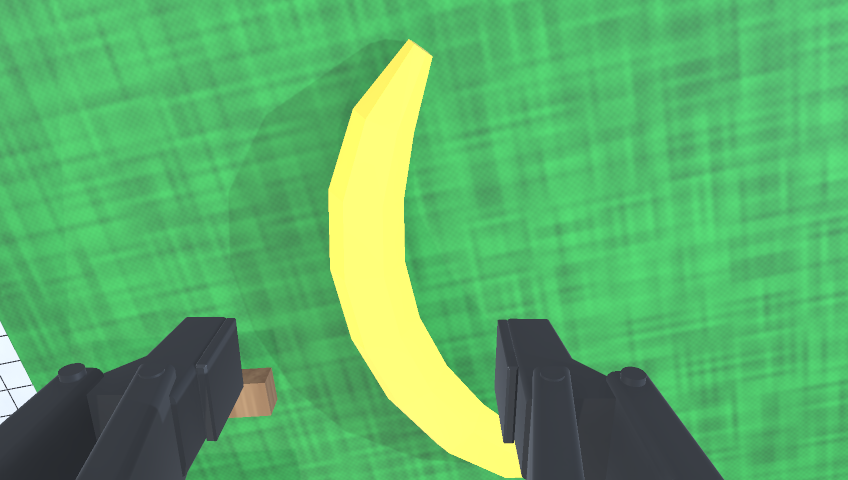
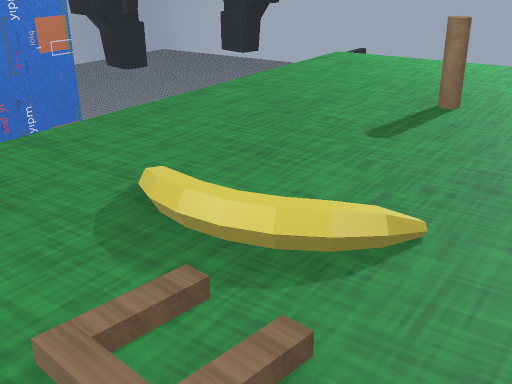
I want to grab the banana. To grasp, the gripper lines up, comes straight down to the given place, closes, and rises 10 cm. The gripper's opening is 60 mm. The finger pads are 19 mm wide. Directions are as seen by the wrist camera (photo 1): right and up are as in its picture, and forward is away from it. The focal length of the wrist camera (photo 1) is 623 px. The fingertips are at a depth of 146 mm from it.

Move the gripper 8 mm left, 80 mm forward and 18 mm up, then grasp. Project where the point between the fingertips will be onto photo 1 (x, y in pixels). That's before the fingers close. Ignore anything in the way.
[364, 264]

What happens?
It's held firmly, and lifts cleanly.

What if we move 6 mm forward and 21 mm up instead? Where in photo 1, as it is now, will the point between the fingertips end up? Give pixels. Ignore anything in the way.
[369, 263]

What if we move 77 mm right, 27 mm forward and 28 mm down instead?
[652, 435]

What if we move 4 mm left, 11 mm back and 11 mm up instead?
[345, 310]

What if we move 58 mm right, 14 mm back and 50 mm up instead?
[634, 130]

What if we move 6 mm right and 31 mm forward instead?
[400, 333]

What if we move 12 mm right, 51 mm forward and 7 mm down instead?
[419, 345]
